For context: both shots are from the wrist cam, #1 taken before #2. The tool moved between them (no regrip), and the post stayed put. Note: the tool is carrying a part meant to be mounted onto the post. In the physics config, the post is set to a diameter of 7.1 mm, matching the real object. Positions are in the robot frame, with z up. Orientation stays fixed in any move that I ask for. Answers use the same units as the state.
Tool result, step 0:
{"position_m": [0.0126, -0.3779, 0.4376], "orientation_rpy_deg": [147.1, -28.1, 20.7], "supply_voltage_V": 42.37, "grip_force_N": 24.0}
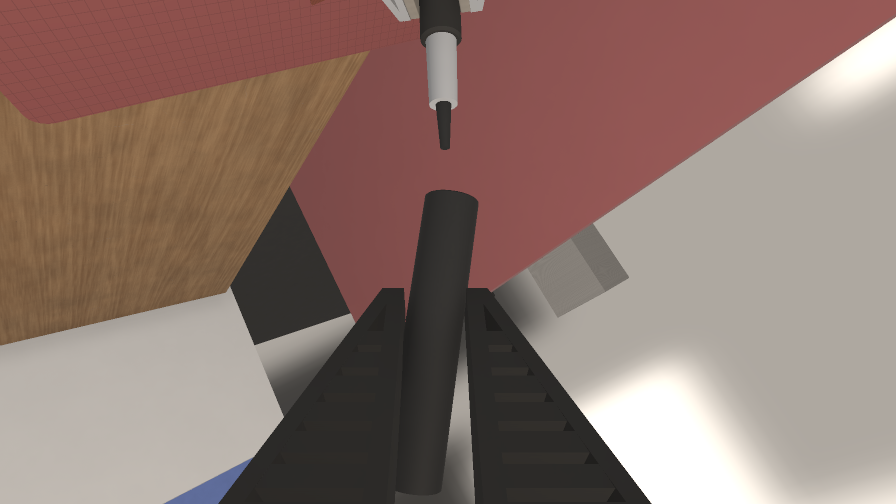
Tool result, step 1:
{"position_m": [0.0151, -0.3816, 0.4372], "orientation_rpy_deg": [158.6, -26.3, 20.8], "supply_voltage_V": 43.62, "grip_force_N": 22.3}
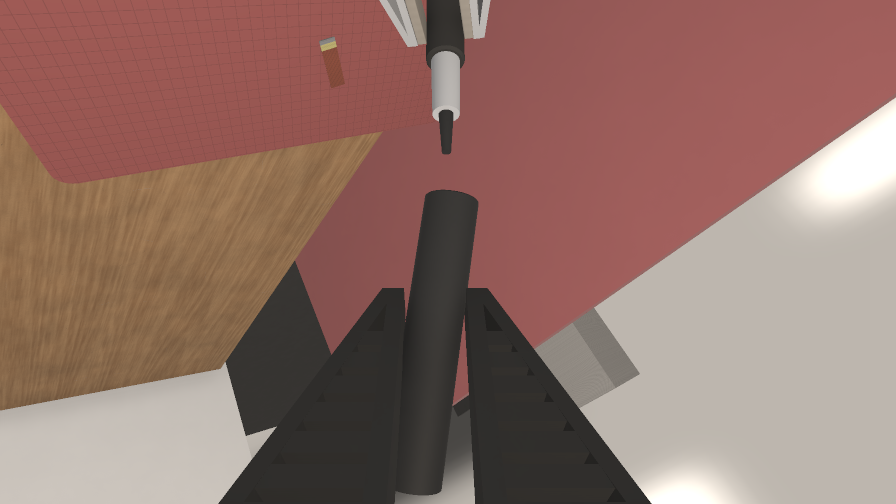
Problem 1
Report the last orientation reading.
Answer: [158.6, -26.3, 20.8]

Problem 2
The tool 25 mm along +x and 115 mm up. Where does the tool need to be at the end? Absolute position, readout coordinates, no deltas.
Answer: [0.0401, -0.3816, 0.5522]

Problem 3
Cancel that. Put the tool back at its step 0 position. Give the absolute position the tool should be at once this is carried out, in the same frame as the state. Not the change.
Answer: [0.0126, -0.3779, 0.4376]
